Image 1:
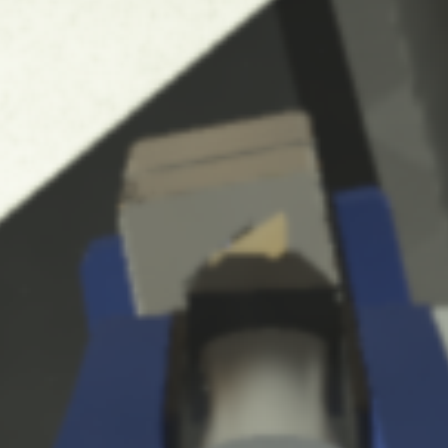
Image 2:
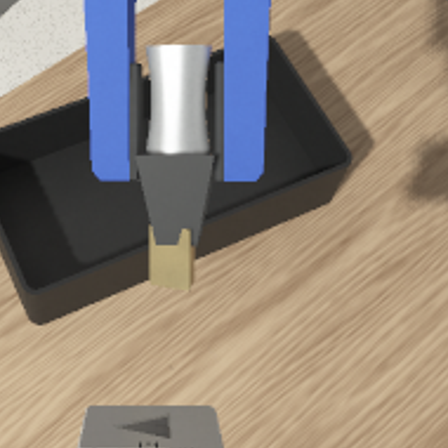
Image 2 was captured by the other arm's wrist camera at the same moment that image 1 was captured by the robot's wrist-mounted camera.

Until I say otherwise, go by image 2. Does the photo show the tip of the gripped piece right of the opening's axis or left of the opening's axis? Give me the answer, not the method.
Right
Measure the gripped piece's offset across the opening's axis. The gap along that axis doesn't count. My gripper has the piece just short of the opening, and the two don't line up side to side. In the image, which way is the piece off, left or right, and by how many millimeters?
Right, 5 mm
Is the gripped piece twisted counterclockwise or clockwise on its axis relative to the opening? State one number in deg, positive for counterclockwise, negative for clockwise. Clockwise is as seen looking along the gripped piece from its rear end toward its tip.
-9
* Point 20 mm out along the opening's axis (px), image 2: (150, 308)
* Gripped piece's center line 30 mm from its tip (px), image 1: (266, 388)
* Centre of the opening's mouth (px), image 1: (232, 275)
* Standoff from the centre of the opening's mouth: 22 mm
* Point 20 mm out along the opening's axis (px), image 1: (232, 351)
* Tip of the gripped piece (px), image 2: (178, 285)
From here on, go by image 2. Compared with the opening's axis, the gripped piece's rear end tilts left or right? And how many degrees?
0°
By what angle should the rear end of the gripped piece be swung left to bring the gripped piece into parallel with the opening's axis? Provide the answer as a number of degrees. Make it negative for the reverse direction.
0
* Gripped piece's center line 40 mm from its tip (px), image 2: (178, 60)
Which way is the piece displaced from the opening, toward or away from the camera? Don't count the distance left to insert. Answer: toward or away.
away
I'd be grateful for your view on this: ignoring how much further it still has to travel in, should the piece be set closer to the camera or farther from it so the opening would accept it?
closer
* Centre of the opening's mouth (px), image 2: (150, 425)
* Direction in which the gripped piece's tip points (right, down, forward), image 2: [0.00, 1.00, 0.05]
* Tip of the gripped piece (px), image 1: (260, 253)
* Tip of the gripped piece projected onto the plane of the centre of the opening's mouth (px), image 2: (177, 405)
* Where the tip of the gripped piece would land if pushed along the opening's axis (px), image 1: (258, 181)
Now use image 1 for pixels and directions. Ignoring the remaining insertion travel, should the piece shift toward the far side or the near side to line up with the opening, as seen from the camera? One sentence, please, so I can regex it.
It should shift toward the far side.
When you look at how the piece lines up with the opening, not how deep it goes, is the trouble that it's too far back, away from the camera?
No
